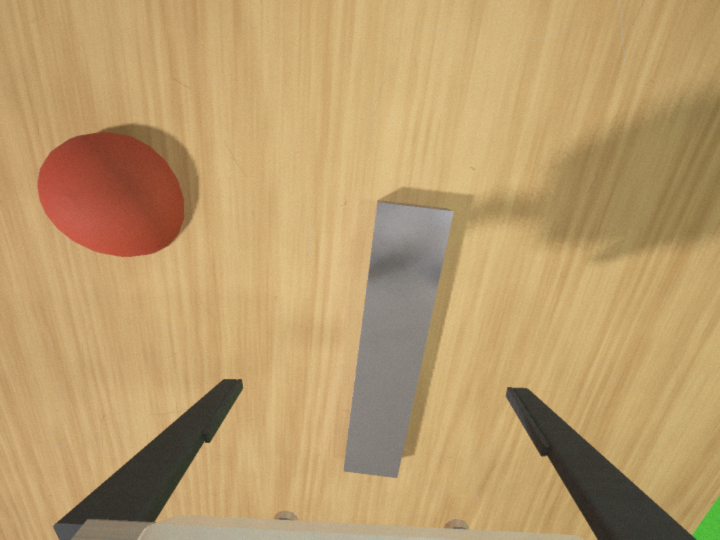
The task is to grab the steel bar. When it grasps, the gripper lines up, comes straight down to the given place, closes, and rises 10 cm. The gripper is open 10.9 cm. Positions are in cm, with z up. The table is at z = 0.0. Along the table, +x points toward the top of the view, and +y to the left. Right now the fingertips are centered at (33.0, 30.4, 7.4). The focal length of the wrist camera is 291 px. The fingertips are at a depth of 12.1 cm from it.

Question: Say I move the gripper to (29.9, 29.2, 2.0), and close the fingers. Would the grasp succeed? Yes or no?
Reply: No

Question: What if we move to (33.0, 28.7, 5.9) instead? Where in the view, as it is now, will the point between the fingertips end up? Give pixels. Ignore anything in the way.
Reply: (408, 365)

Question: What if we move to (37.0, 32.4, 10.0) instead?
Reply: (301, 334)
